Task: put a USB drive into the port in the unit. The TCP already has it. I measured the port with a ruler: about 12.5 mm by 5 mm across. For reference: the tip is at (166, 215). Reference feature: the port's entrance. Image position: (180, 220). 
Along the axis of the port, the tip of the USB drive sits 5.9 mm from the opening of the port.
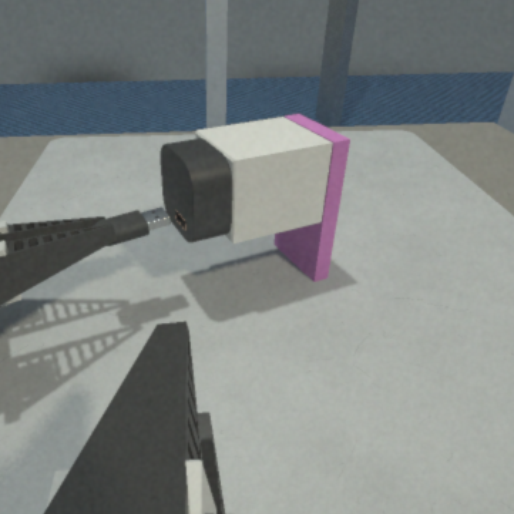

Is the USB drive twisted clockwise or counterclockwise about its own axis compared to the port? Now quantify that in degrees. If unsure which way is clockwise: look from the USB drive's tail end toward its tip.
Unclear from this view: probably between 16.0 degrees clockwise and 12.0 degrees counterclockwise. A closer look or another angle would help.
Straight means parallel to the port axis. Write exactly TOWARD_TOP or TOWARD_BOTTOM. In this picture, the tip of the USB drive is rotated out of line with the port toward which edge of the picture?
TOWARD_TOP
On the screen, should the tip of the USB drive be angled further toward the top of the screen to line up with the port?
No
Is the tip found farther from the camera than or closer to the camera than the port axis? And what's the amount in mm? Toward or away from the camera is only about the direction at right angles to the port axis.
Hard to tell from this view: somewhere between 3 mm closer and 7 mm farther. A closer look or another angle would help.
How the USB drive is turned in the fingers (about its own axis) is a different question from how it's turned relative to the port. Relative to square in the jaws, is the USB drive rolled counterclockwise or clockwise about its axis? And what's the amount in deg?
Hard to tell from this view: somewhere between 24.0 degrees clockwise and 4.0 degrees counterclockwise. I'd look again from closer, or from another side.
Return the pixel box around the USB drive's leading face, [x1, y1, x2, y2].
[161, 206, 171, 224]
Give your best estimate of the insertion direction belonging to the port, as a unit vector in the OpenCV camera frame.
[0.91, -0.23, 0.34]
